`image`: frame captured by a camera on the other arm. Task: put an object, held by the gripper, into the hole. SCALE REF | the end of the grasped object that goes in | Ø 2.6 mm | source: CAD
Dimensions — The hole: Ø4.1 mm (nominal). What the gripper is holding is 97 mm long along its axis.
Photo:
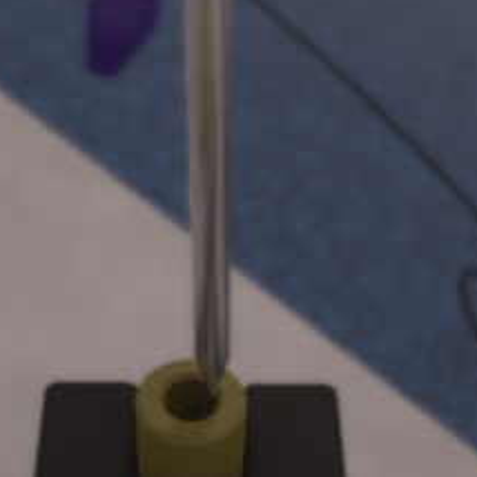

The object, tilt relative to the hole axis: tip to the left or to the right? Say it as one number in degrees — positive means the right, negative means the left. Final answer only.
2

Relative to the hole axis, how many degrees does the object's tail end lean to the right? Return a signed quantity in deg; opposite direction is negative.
-2

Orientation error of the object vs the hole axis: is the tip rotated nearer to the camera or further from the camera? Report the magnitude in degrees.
5° nearer

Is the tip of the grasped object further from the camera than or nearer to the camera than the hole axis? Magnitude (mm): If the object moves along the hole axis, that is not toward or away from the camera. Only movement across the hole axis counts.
0.1 mm further
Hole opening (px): (191, 396)
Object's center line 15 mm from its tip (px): (210, 223)
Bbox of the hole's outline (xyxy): [163, 375, 218, 418]
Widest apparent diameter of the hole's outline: 55 px
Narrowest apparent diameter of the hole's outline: 43 px
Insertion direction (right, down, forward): [-0.01, 0.78, 0.63]
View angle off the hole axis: 41°
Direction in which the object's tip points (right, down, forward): [0.02, 0.83, 0.55]
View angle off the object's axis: 46°

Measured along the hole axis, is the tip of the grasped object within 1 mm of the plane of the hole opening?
Yes
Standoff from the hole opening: 0.2 mm
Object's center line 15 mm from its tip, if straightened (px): (217, 237)
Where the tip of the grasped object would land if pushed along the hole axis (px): (212, 396)
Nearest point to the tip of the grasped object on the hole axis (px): (191, 395)
